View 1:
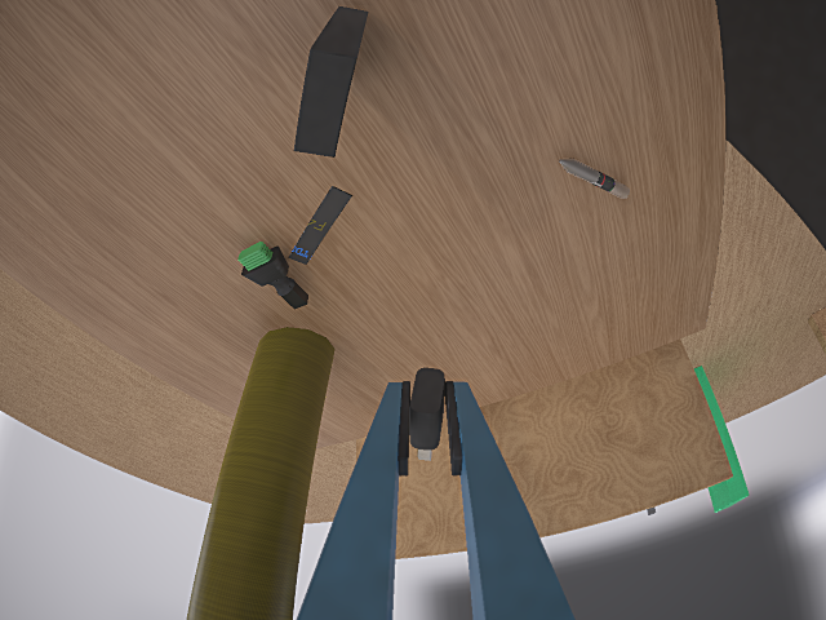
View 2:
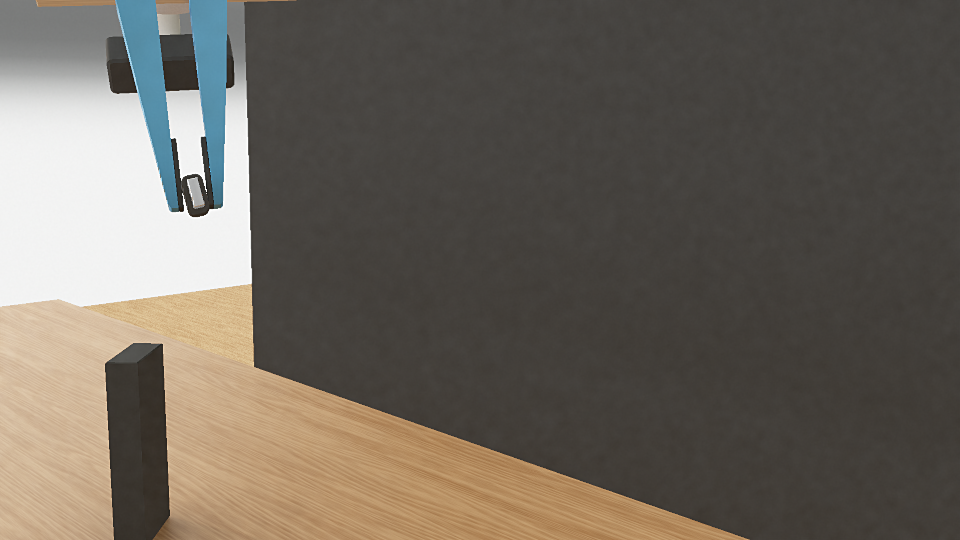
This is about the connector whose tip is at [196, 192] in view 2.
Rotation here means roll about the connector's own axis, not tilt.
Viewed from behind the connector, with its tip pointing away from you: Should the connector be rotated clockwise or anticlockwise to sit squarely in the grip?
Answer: Anticlockwise
